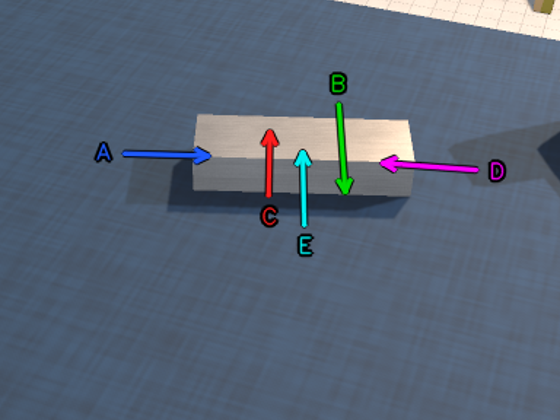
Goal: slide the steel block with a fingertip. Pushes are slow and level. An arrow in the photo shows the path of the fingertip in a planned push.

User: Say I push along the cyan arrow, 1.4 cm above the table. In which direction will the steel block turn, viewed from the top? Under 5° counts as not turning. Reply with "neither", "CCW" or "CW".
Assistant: neither
